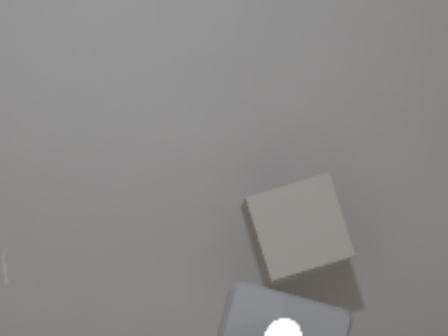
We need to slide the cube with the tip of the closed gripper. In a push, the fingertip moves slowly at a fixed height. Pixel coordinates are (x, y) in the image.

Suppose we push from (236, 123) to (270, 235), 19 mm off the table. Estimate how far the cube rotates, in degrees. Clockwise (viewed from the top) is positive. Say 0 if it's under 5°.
-65

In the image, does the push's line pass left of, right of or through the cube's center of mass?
Left of it

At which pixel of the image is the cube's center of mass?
(296, 231)

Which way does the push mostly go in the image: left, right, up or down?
down
